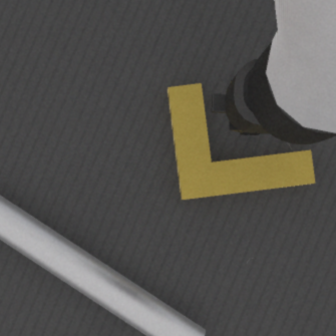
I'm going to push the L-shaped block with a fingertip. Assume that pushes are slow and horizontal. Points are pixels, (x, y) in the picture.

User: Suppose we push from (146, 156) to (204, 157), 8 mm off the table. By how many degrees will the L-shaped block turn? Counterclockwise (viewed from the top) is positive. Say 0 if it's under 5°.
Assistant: 0
